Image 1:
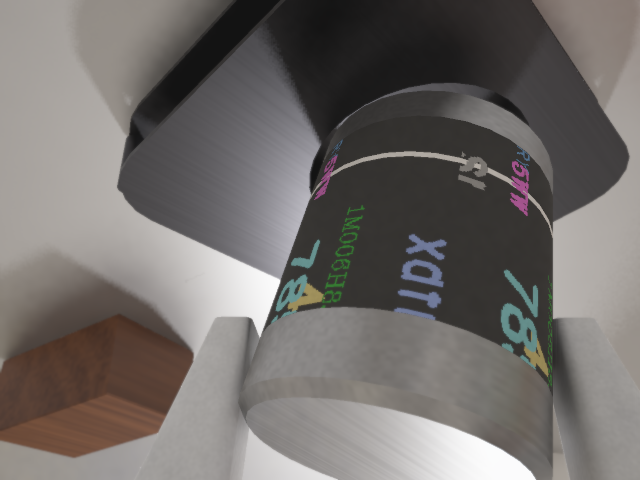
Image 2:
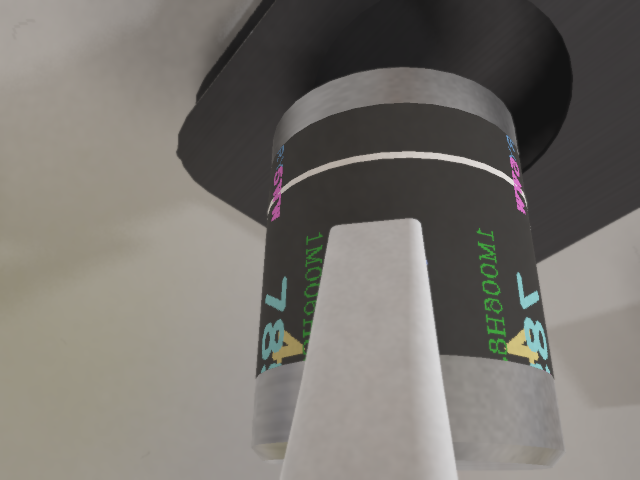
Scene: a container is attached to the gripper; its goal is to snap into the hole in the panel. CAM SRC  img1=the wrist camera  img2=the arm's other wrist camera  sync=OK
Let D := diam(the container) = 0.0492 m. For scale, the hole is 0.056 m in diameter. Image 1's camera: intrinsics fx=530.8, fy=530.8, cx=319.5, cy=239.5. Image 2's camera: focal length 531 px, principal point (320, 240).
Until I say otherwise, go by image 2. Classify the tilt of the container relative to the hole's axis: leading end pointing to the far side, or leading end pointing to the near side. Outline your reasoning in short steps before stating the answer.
If it were straight, the container would be seen about 35° from end-on
It's seen about 55° from end-on
Its tail end leans 55 - 35 = 20° to the far side, so its leading end points to the near side
Final answer: near side
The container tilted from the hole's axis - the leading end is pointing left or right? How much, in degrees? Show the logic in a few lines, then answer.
Leading end at (390, 143)
10 mm back along its center line: (391, 184)
If it were straight, that would be at (390, 172)
The difference has a component of 0.9 px left
At about 5.02 px/mm, that's 0.9 / 5.02 = 0.2 mm
Its tail end leans asin(0.2 / 10) = 1° that way, so its leading end points right
Final answer: 1 degree right
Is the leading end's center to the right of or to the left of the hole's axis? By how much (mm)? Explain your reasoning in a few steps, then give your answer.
Leading end at (390, 143), hole at (437, 112)
Gap along the axis ≈ 10.2 mm
Pushed straight in, it lands at (389, 116)
Its miss has a component of 47.9 px left
Scale that way ≈ 4.57 px/mm
Offset = 47.9 / 4.57 = 10.5 mm
Final answer: 10.5 mm left
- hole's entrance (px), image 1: (419, 175)
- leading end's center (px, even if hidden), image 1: (433, 176)
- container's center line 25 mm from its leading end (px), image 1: (417, 265)
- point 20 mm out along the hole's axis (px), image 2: (445, 168)
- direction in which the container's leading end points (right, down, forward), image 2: [0.02, -0.91, 0.42]
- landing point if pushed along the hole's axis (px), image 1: (424, 144)
